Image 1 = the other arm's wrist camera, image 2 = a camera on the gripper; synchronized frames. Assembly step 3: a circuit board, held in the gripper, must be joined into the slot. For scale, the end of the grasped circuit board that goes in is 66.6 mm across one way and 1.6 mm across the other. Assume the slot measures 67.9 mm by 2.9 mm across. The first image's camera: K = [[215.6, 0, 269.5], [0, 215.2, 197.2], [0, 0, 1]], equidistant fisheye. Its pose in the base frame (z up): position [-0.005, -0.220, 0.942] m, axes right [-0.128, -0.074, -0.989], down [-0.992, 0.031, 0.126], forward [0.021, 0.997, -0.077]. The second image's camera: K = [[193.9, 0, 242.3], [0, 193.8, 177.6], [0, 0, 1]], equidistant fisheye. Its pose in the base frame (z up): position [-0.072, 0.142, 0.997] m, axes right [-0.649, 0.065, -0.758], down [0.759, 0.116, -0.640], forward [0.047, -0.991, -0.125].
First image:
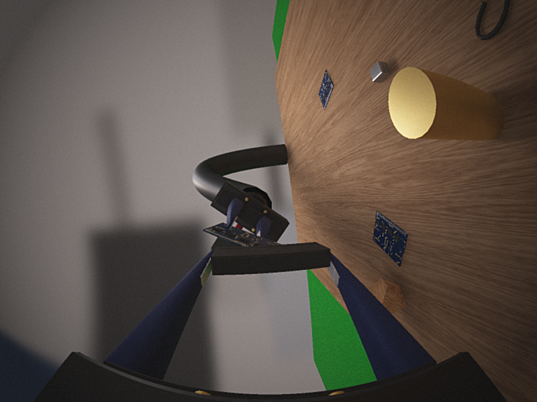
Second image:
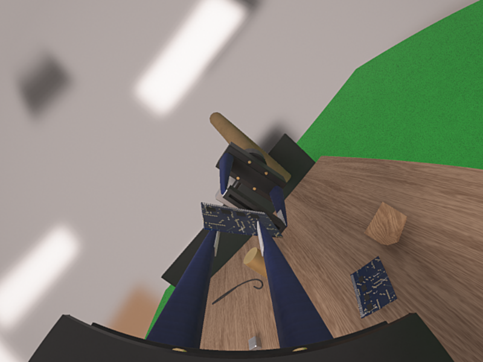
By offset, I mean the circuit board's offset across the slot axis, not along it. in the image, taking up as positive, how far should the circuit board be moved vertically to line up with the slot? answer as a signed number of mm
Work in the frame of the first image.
-4.0 mm
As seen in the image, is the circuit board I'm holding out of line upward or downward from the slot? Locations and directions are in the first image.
upward
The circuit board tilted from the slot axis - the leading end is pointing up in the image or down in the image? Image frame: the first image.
down
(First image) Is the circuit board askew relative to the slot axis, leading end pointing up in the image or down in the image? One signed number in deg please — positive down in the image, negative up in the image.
4
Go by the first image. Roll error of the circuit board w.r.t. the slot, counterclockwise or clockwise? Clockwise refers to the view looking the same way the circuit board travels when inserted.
counterclockwise
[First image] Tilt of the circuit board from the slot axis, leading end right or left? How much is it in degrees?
18 degrees left
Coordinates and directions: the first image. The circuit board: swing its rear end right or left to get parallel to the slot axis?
left
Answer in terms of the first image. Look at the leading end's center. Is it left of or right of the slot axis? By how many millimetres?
23.8 mm left
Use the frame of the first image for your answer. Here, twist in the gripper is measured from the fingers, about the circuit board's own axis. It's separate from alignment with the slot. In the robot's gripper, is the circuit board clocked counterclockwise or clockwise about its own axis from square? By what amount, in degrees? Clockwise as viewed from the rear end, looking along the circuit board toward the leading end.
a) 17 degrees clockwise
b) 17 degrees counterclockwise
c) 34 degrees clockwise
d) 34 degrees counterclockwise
a
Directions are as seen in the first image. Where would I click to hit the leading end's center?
[236, 244]
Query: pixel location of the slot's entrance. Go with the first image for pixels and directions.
[267, 253]
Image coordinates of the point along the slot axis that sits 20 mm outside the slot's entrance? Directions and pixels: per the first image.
[264, 248]
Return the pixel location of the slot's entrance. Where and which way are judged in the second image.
[255, 213]
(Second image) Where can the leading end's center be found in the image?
[234, 208]
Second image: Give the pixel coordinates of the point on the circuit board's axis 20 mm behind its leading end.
[239, 218]
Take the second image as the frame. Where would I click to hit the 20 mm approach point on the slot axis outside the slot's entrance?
[257, 218]
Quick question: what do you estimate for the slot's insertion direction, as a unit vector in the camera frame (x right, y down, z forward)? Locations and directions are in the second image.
[-0.02, -0.08, 1.00]
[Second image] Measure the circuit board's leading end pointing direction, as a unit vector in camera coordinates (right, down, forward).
[-0.25, -0.31, 0.92]
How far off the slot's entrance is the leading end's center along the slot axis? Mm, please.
Unclear from this far: probably 5 to 23 mm. A closer look would settle it.
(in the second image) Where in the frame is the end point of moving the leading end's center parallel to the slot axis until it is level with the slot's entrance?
[234, 204]
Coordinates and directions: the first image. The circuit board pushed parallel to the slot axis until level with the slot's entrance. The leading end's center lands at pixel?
[236, 248]
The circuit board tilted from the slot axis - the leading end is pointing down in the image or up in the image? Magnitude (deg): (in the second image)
14 degrees up
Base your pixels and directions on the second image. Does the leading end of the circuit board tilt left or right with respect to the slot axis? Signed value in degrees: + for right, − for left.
-13
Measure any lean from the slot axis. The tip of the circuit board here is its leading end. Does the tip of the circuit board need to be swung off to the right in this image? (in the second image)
Yes.
